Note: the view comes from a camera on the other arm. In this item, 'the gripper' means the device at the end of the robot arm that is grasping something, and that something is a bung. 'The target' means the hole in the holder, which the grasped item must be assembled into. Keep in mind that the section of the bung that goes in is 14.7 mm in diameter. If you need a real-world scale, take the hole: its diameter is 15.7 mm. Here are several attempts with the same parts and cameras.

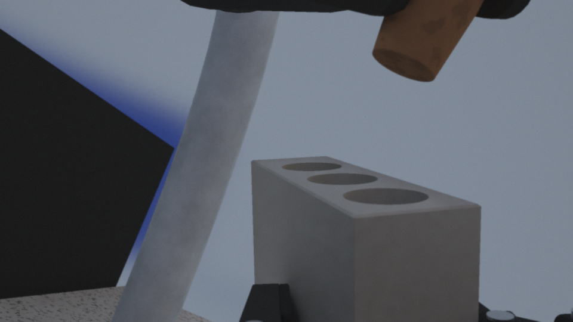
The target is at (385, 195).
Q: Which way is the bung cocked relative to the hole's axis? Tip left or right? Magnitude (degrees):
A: 24° left

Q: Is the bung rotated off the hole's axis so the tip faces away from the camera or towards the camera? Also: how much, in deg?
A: 17° towards

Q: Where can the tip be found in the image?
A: (403, 65)

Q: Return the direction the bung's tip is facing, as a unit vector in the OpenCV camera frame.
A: [-0.44, 0.90, -0.06]

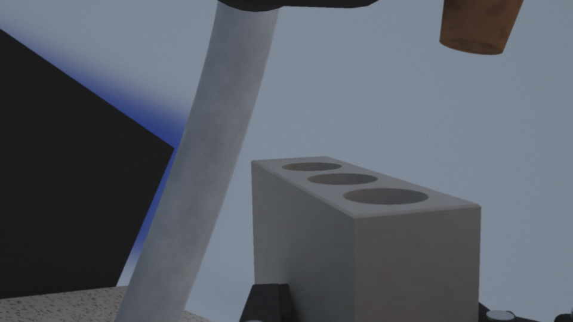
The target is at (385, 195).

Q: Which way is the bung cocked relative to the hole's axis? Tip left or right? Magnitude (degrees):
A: 13° left

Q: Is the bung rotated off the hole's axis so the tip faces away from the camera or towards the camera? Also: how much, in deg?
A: 8° towards

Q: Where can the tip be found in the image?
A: (470, 46)

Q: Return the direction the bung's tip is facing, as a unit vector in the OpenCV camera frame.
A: [-0.23, 0.97, 0.05]

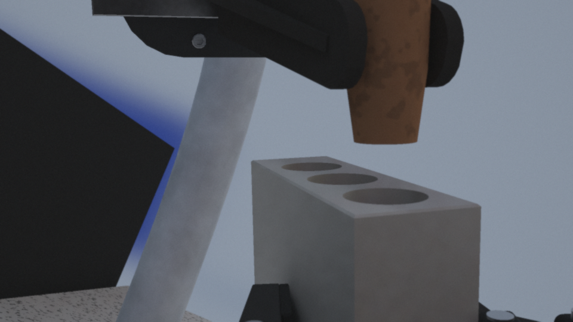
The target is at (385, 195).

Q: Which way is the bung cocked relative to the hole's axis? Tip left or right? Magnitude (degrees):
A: 0°

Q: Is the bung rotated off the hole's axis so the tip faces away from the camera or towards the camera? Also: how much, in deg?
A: 0°

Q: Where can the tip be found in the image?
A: (385, 141)

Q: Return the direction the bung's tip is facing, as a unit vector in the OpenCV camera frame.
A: [0.02, 0.99, 0.13]

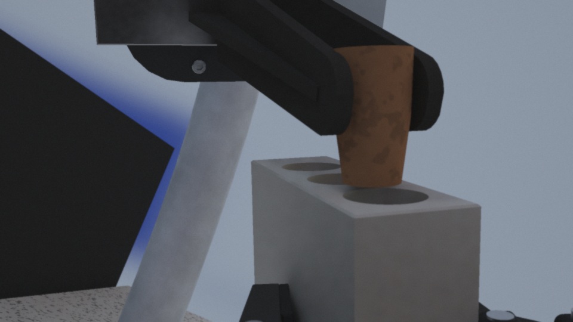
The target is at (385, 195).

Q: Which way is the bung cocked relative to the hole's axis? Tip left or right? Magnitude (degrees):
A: 0°

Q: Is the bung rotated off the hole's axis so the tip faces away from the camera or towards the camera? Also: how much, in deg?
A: 0°

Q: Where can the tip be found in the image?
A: (371, 182)

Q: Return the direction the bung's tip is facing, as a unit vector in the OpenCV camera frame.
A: [0.02, 0.99, 0.13]

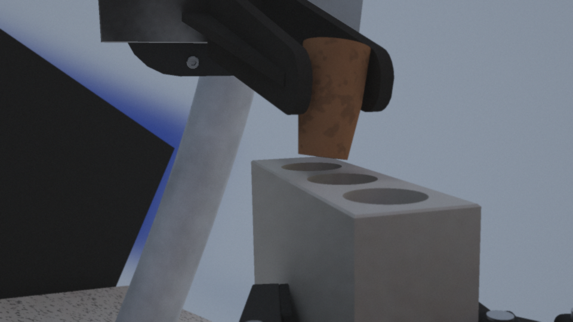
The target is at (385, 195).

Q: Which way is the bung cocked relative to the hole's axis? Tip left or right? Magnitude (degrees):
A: 7° left

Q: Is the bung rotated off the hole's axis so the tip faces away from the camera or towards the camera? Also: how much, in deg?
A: 8° towards

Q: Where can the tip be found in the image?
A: (322, 156)

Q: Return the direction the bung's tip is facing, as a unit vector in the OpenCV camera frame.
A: [-0.12, 0.99, 0.00]

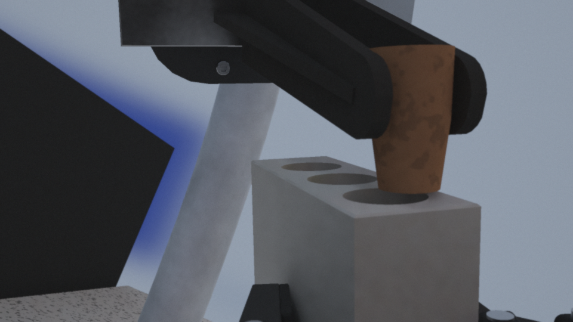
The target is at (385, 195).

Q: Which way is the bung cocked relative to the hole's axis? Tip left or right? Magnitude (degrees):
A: 0°

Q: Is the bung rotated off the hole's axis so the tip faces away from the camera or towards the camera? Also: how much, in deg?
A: 0°

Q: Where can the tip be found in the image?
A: (408, 187)

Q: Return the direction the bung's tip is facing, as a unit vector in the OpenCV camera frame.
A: [0.02, 0.99, 0.13]

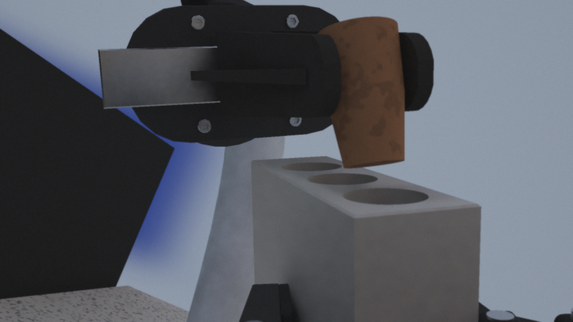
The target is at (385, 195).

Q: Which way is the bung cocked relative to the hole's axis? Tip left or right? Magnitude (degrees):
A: 7° right

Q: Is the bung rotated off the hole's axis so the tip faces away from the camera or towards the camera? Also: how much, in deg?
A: 12° towards

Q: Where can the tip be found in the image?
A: (374, 164)

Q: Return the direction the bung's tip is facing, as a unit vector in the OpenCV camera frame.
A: [0.11, 0.99, -0.09]

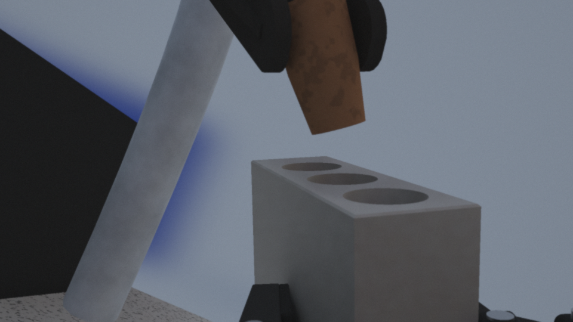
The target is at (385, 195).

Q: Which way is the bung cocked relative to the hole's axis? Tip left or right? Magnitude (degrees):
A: 14° right

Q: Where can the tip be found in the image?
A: (338, 127)

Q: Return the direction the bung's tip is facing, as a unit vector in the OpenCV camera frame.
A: [0.26, 0.96, 0.10]
